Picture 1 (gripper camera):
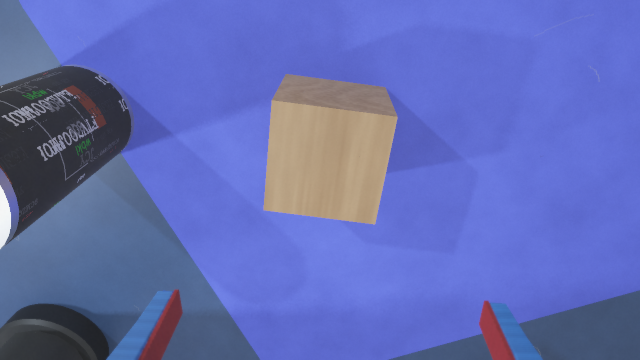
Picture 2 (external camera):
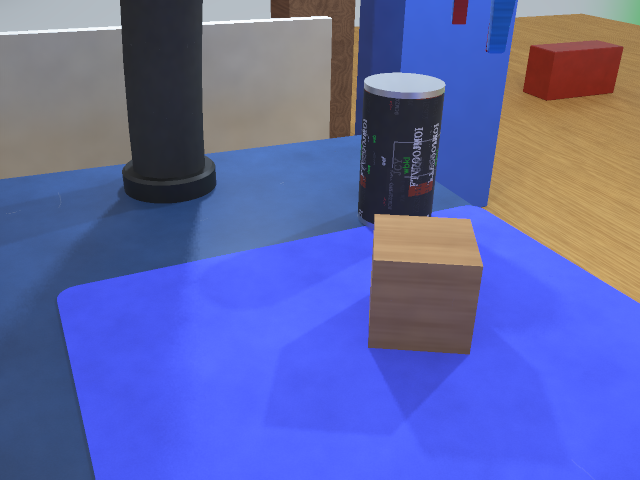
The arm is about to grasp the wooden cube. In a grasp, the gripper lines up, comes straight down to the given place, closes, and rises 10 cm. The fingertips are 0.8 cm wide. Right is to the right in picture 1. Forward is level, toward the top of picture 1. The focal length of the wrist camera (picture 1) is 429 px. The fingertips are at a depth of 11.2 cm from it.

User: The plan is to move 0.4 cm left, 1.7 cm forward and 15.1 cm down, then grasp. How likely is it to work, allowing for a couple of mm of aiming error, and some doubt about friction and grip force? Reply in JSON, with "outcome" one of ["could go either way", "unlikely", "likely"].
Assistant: {"outcome": "could go either way"}
